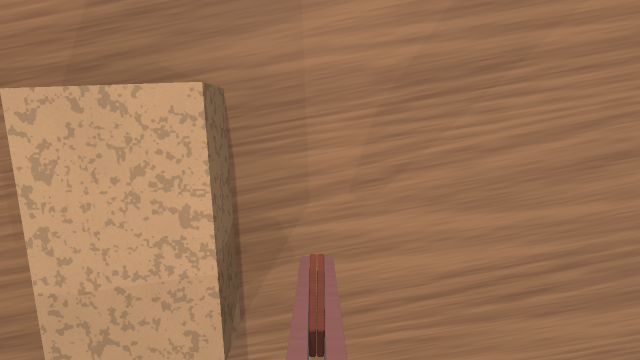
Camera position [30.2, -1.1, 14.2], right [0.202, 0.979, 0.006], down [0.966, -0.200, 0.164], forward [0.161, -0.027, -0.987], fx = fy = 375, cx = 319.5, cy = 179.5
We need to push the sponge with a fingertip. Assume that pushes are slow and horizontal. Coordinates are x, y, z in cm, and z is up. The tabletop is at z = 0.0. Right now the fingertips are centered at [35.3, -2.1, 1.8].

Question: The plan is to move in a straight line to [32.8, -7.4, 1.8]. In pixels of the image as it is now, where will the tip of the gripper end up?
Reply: [152, 230]

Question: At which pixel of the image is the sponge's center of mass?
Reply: [138, 223]

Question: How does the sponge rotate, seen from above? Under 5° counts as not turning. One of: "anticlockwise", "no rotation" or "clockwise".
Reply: no rotation

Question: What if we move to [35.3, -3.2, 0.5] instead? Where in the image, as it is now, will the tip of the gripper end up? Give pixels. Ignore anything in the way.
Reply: [290, 259]

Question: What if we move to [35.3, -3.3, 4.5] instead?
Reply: [274, 315]
